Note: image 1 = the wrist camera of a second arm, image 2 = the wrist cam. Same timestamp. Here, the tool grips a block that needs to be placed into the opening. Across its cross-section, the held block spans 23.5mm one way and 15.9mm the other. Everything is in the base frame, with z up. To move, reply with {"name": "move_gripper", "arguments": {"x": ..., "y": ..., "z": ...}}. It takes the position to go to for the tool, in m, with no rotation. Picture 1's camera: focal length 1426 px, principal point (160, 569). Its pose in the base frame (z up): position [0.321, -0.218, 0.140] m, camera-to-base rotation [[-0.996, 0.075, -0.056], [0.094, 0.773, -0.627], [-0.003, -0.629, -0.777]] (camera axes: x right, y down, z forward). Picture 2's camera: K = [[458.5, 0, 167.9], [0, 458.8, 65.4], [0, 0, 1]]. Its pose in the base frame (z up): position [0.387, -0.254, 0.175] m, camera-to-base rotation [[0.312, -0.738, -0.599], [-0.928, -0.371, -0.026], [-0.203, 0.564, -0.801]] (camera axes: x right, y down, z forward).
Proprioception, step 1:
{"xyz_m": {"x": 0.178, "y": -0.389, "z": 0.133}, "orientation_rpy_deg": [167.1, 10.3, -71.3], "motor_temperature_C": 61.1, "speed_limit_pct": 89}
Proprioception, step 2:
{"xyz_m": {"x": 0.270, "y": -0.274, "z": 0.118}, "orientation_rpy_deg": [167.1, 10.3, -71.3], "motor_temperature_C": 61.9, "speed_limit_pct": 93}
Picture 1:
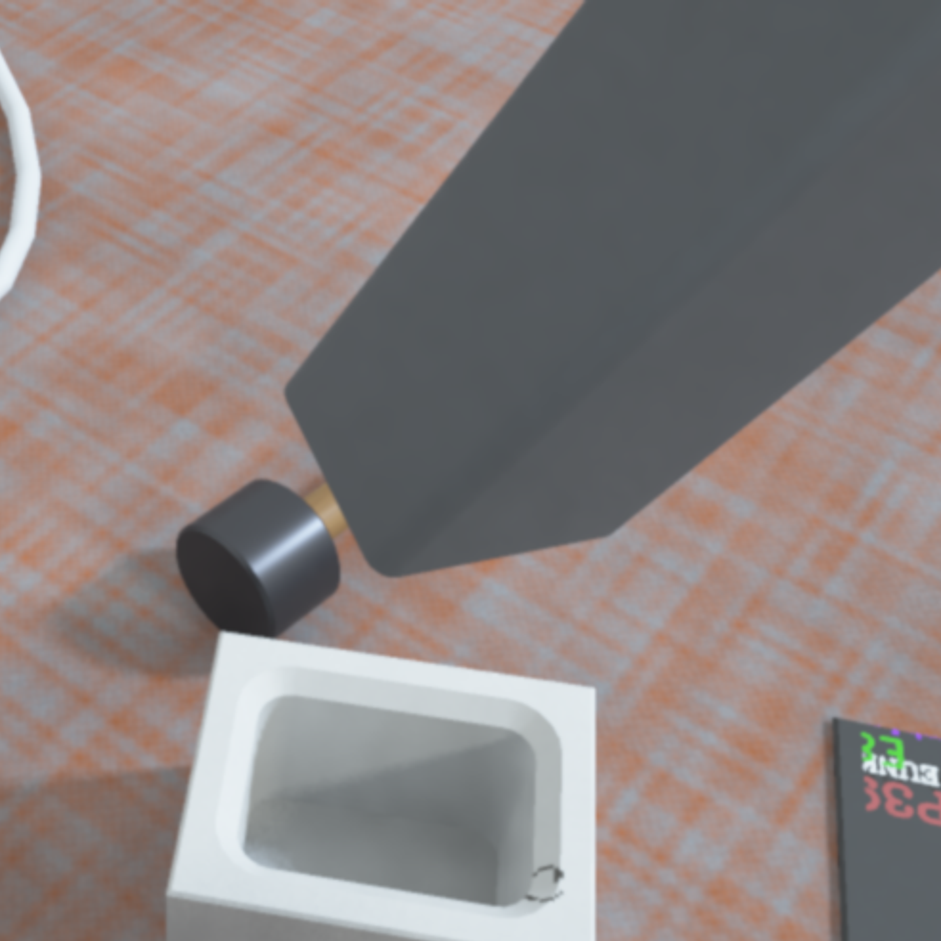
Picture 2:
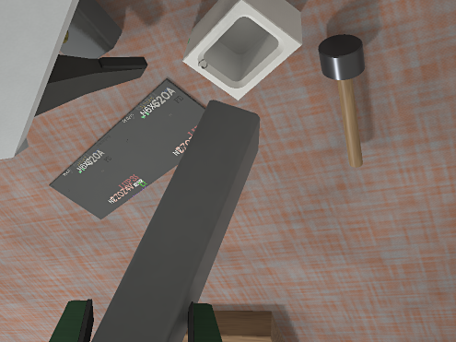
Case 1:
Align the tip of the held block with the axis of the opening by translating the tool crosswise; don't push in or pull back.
{"name": "move_gripper", "arguments": {"x": 0.269, "y": -0.272, "z": 0.118}}
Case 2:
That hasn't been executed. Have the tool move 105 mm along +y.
{"name": "move_gripper", "arguments": {"x": 0.270, "y": -0.169, "z": 0.118}}
